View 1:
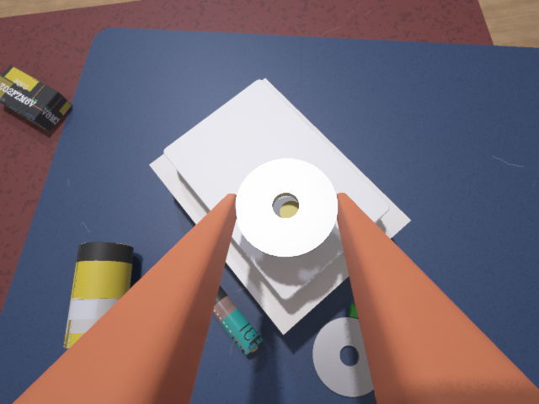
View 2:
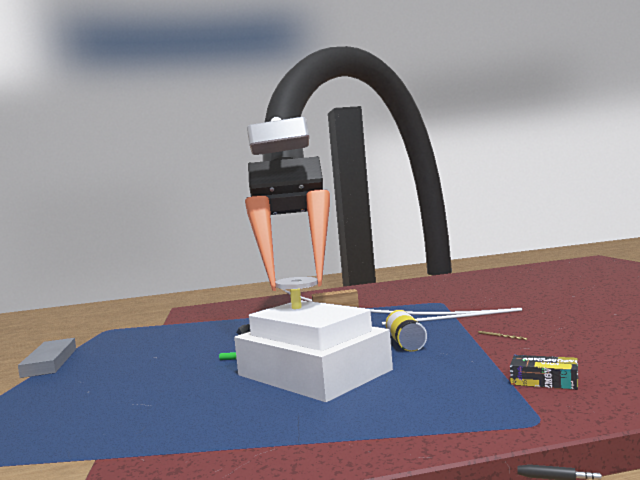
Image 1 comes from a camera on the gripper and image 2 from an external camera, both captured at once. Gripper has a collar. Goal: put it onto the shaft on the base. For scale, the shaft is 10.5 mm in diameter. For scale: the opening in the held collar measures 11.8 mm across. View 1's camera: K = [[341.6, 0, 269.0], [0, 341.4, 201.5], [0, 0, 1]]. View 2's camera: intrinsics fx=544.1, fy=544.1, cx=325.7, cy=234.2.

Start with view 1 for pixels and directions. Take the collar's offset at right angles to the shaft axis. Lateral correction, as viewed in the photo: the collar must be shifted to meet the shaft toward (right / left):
Right
